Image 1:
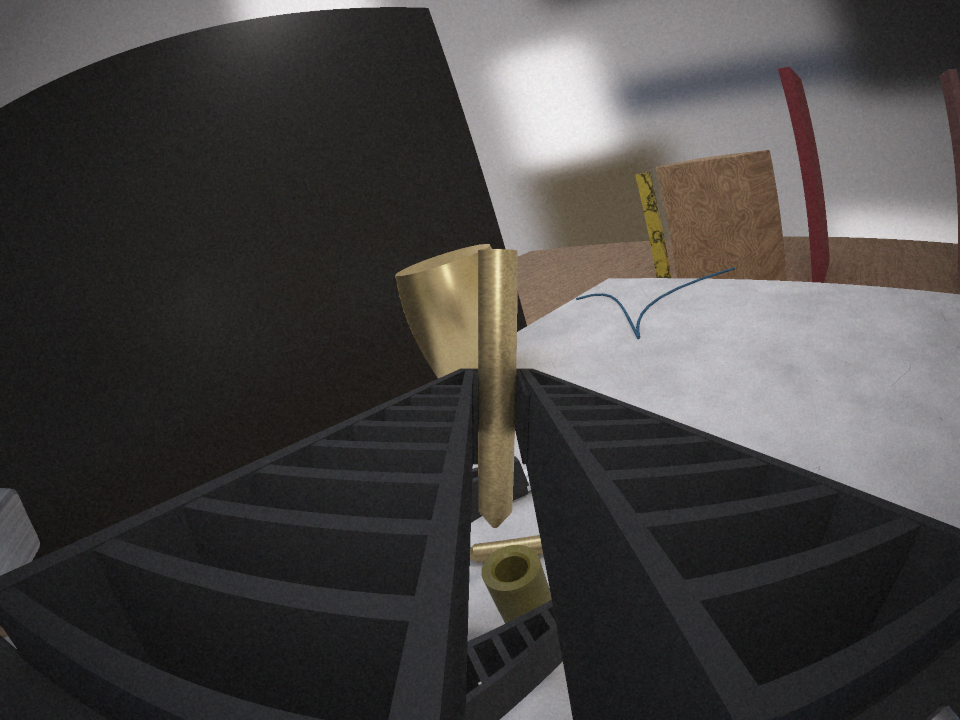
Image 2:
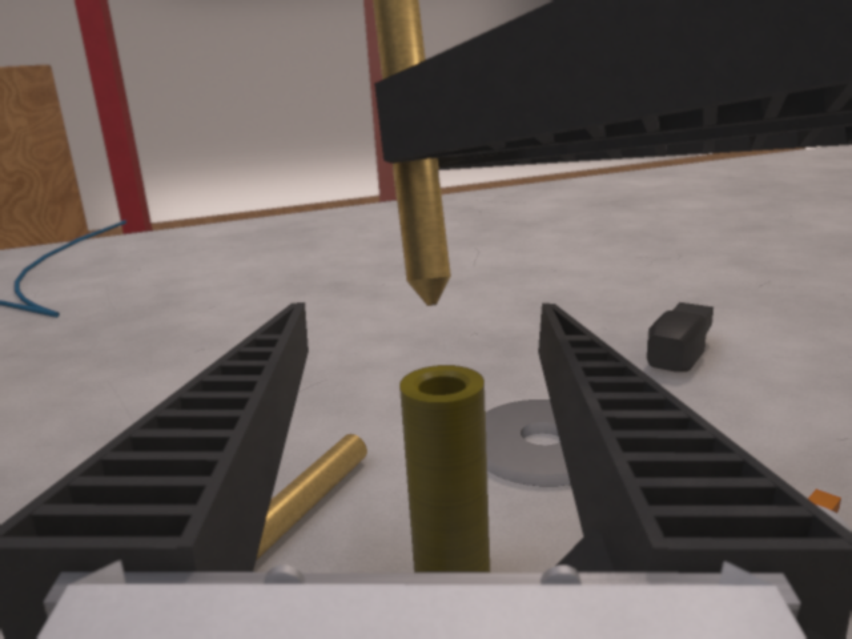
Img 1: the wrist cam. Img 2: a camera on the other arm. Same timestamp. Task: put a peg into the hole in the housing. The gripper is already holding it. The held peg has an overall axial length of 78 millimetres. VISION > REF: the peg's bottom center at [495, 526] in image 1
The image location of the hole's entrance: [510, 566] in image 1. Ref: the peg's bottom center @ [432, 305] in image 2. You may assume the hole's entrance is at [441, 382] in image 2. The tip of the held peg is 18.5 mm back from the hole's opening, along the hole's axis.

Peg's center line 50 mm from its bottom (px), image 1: [497, 361]
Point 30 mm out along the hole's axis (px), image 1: [484, 501]
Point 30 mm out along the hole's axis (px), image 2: [434, 255]
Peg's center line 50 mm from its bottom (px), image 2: [404, 77]
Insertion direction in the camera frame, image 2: [0.06, 0.93, 0.35]
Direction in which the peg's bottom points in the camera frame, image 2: [0.12, 0.99, 0.03]
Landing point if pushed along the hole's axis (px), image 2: [436, 381]
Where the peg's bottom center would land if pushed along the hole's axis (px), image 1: [510, 563]
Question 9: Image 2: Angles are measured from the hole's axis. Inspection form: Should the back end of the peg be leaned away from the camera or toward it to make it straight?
The back end should be leaned 19.0° toward the camera.
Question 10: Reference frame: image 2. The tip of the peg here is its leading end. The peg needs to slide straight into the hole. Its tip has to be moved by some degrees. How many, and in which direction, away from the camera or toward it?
19.0 degrees, away from the camera.
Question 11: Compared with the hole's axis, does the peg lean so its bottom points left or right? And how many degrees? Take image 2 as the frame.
Right, 3.5°
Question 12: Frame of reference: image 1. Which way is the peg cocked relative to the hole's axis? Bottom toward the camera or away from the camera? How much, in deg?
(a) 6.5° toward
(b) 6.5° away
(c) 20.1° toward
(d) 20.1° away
a
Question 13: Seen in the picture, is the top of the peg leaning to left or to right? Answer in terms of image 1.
right
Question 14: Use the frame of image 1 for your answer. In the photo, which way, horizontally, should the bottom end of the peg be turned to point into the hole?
Right
